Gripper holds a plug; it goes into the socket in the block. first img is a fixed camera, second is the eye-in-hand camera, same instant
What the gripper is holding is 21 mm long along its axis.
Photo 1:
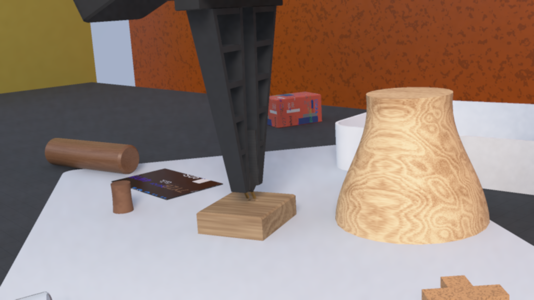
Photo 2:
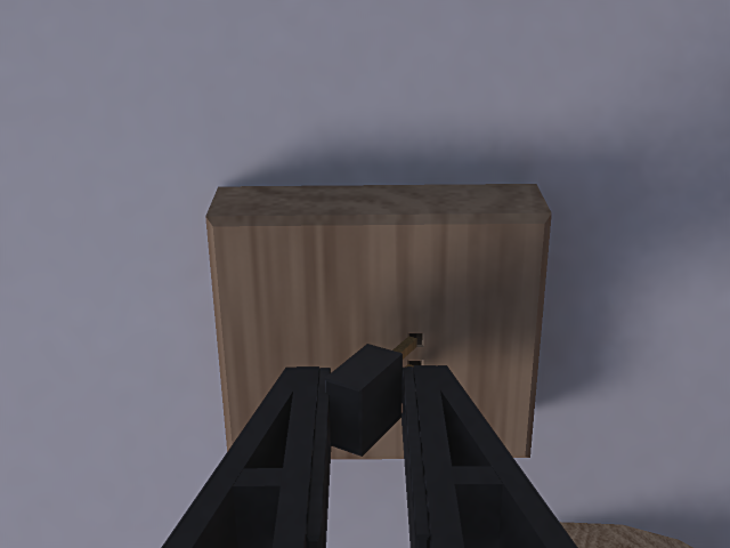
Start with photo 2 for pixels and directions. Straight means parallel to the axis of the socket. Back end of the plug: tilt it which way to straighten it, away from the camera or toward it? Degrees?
Away from the camera, 6°

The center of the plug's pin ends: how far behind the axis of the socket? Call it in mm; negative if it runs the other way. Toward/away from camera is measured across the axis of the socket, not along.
-0.7

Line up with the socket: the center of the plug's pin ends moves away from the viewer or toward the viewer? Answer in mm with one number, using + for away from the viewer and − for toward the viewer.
+0.7

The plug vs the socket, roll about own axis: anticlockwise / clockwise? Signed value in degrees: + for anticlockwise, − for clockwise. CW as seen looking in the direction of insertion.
0

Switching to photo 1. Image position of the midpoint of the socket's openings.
(252, 200)

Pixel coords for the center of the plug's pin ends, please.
(251, 197)

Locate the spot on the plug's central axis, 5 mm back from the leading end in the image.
(249, 192)

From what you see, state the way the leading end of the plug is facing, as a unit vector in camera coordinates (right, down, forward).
[0.29, 0.73, 0.61]

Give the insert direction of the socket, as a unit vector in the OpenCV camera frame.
[0.06, 0.98, 0.21]

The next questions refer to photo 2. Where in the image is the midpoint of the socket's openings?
(415, 353)

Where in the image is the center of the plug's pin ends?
(412, 355)

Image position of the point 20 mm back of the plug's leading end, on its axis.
(347, 414)

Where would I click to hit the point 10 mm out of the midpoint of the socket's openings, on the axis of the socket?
(419, 387)

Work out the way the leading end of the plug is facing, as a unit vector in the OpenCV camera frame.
[0.51, -0.35, 0.79]

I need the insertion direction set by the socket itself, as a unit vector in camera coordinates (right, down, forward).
[0.00, -0.43, 0.90]

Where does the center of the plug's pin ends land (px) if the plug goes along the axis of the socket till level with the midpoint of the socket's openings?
(412, 350)

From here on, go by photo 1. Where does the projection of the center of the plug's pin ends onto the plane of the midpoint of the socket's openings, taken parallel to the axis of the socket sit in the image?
(251, 200)
